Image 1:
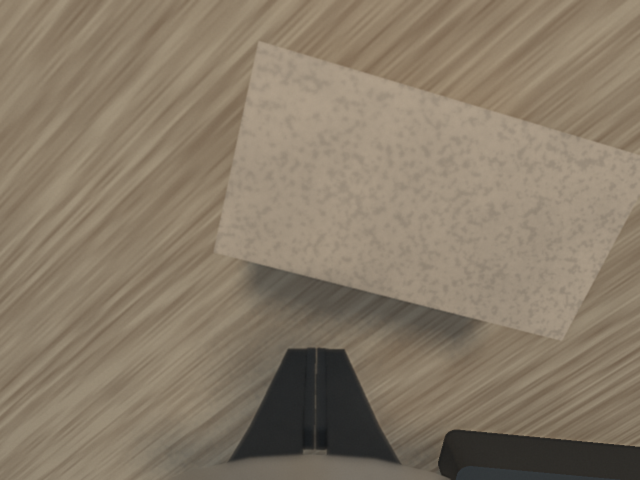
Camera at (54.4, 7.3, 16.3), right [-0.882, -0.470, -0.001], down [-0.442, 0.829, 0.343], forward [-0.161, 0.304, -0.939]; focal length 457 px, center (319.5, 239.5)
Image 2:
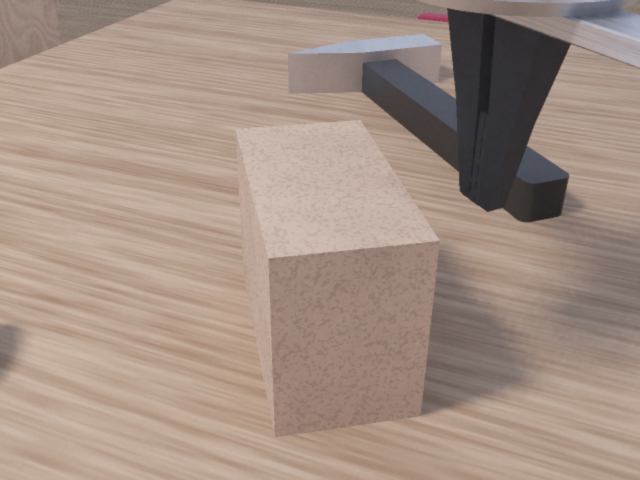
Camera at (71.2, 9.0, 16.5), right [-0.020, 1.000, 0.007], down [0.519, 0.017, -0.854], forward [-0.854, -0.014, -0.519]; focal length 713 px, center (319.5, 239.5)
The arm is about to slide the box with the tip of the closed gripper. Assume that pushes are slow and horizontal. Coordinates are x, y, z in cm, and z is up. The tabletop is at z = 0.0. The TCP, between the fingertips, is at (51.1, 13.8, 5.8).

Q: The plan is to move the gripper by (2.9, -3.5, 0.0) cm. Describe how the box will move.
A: It slides, and turns clockwise by about 25° (seen from above).

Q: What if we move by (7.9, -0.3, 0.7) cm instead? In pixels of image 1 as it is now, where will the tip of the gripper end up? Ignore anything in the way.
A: (13, 225)

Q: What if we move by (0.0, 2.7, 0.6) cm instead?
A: (269, 443)

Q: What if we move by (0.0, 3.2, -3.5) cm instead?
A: (276, 365)

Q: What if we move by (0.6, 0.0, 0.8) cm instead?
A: (296, 366)

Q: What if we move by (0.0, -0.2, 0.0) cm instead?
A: (319, 350)

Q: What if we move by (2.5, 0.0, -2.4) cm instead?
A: (247, 279)

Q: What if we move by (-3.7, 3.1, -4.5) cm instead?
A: (362, 385)
